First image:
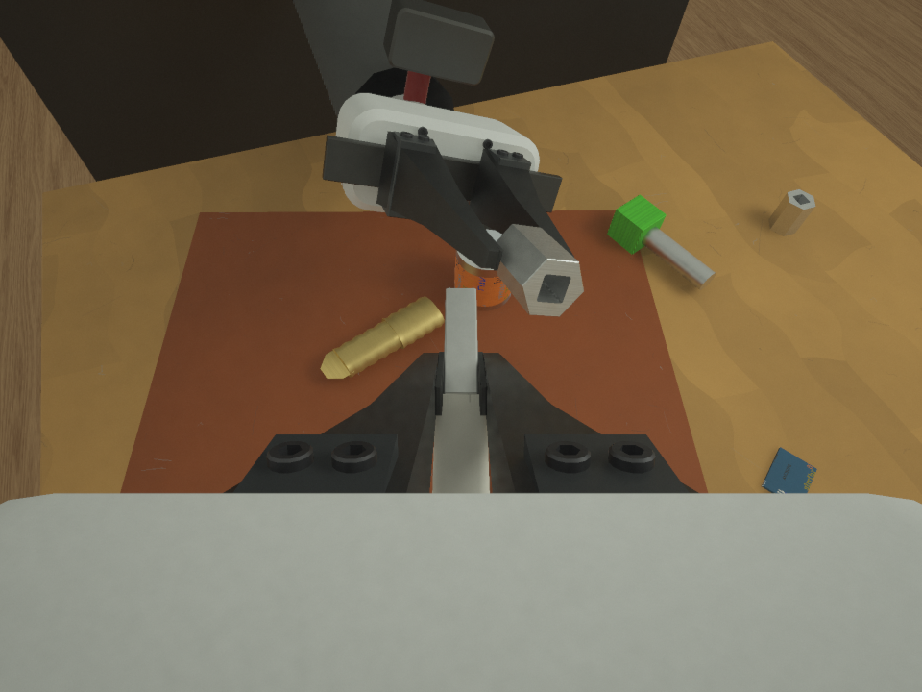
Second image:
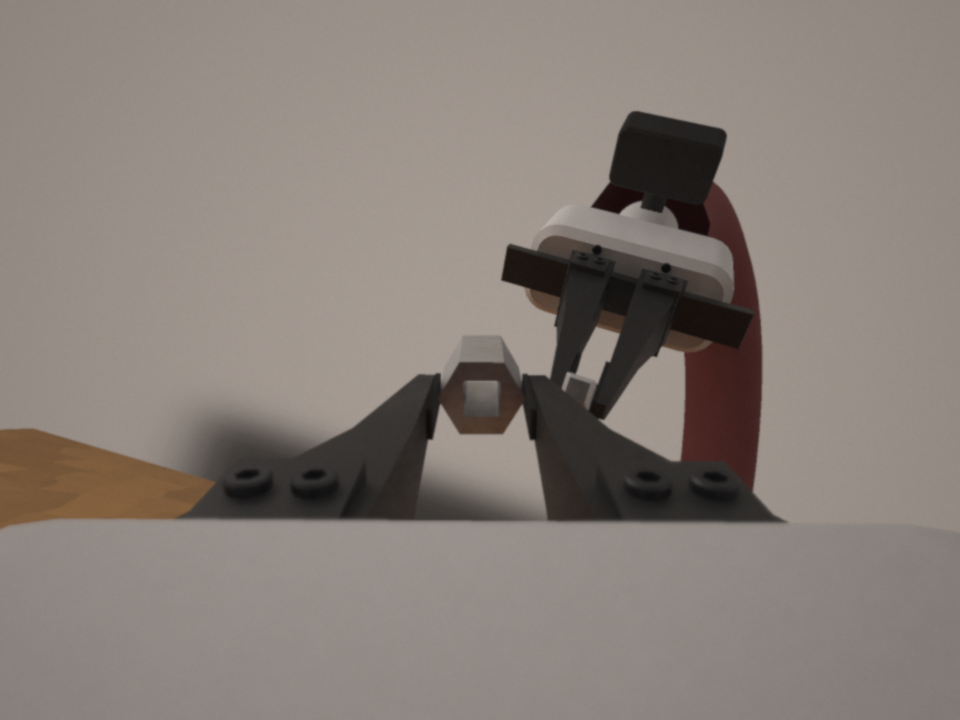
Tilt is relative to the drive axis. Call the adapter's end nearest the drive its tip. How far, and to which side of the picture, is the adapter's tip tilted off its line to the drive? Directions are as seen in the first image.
18.9° to the right
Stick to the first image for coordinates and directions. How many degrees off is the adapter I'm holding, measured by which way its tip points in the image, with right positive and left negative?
18.9°
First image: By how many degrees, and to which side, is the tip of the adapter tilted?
18.9° to the right
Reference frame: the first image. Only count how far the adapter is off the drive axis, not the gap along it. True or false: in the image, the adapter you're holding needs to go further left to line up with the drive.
True
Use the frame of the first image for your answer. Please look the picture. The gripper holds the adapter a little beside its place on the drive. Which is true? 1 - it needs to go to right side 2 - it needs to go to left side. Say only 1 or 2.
2
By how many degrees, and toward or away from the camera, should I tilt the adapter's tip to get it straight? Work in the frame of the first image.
16.0 degrees, away from the camera.
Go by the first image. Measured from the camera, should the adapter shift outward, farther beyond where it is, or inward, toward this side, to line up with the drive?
Inward
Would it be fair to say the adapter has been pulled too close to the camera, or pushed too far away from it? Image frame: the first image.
pushed
